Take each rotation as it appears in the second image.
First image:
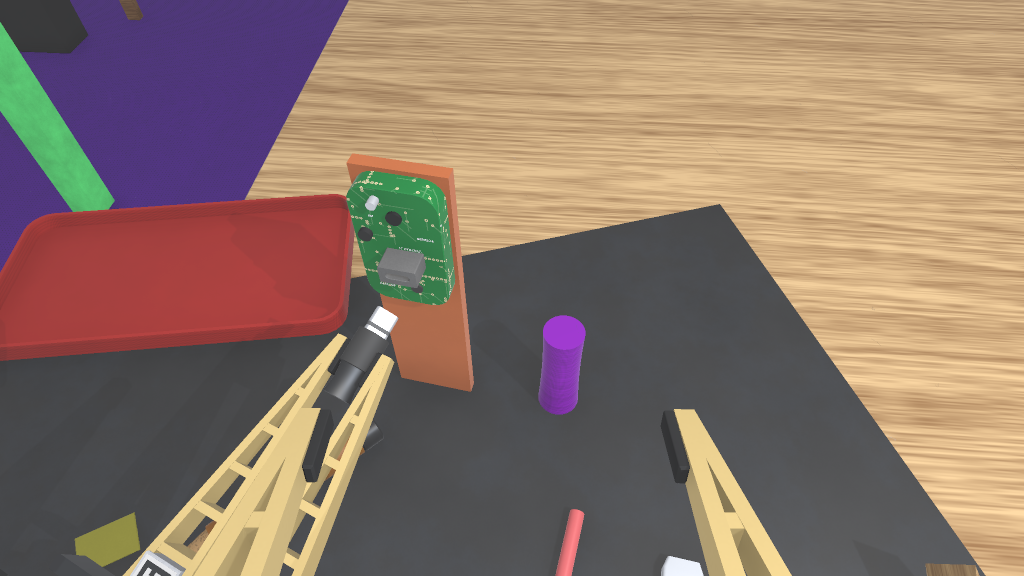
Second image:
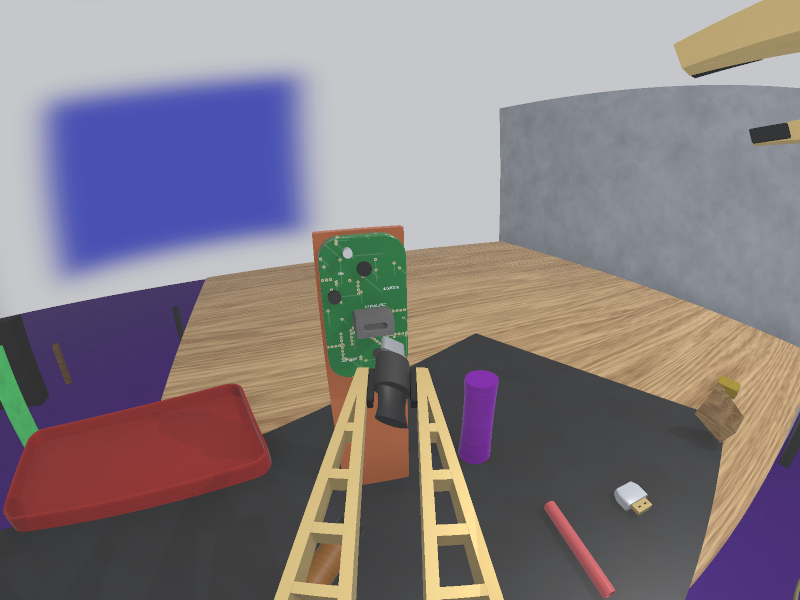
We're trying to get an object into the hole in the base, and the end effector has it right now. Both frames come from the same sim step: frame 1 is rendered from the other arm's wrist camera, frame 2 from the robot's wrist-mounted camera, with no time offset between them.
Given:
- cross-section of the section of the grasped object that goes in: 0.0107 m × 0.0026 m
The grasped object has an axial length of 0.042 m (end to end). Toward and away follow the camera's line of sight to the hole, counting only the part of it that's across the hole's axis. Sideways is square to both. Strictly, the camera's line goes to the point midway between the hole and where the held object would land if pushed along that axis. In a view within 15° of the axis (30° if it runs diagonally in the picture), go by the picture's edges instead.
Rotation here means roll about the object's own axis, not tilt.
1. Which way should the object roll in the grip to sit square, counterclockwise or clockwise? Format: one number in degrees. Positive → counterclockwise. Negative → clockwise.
+31
